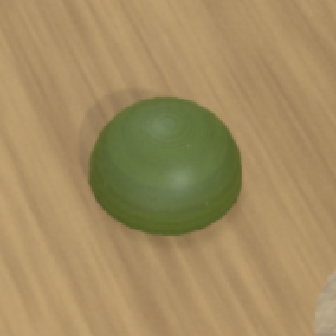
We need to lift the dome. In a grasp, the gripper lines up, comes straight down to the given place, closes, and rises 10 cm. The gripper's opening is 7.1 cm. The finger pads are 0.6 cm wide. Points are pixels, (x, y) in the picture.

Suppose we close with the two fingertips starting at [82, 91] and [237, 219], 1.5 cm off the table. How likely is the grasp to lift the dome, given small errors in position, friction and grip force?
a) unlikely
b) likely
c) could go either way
c
